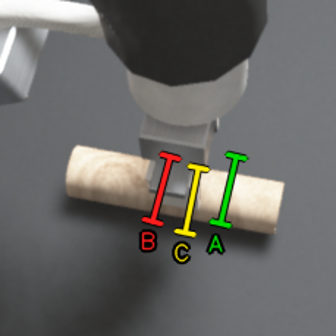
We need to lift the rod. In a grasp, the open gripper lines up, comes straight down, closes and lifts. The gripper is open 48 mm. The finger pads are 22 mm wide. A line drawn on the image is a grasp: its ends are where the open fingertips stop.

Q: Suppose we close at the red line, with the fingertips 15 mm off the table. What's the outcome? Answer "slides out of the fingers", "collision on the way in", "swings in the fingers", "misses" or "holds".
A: holds
